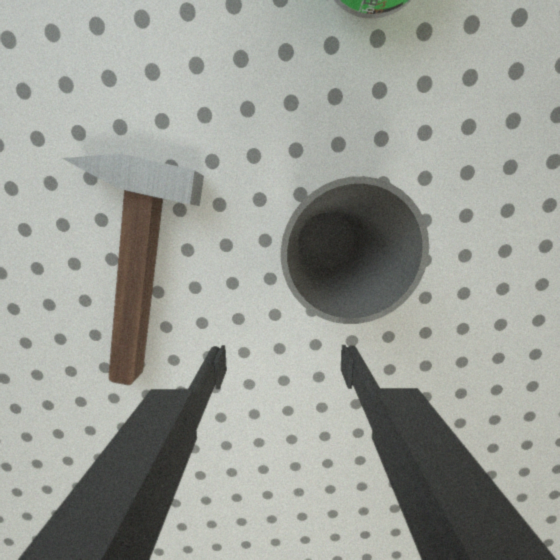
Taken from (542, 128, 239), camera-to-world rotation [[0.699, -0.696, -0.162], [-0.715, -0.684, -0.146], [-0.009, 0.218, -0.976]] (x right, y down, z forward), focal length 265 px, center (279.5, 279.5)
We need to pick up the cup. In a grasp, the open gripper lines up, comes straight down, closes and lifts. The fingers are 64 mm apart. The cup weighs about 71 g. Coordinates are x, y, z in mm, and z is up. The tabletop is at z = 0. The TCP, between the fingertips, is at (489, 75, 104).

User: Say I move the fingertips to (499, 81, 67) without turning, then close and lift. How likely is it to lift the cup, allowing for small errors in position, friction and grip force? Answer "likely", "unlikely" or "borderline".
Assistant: unlikely

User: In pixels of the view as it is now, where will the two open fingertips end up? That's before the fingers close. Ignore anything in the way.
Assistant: (240, 315) and (333, 314)

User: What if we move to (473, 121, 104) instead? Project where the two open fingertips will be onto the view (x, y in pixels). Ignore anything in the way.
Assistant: (143, 321) and (261, 321)

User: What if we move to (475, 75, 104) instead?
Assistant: (210, 373) and (322, 373)
